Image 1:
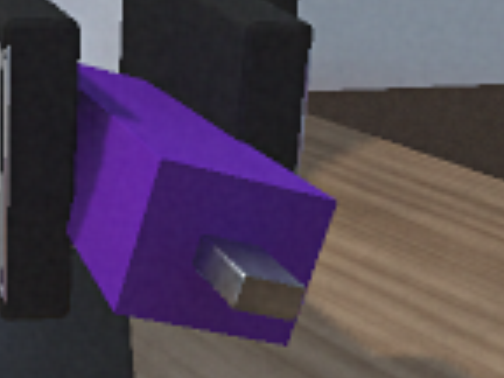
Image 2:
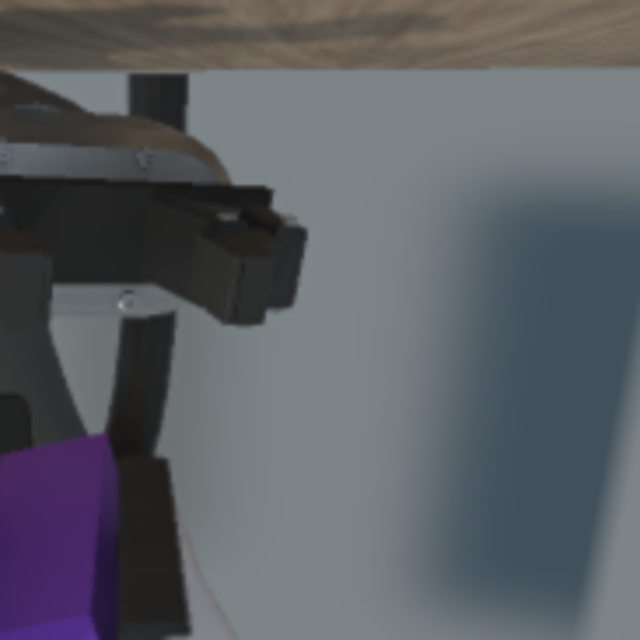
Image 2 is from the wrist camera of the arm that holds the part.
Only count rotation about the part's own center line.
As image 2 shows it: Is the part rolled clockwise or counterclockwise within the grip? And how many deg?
counterclockwise, 14°
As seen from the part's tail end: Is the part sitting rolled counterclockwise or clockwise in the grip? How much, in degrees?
counterclockwise, 14°
